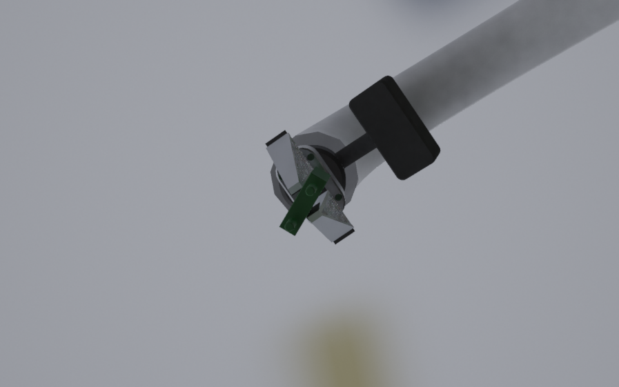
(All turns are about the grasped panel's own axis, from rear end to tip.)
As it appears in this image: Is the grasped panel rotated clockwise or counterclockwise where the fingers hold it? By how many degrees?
25° counterclockwise

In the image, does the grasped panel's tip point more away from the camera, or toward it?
Toward

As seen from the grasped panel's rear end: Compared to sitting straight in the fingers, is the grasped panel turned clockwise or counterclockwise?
Clockwise
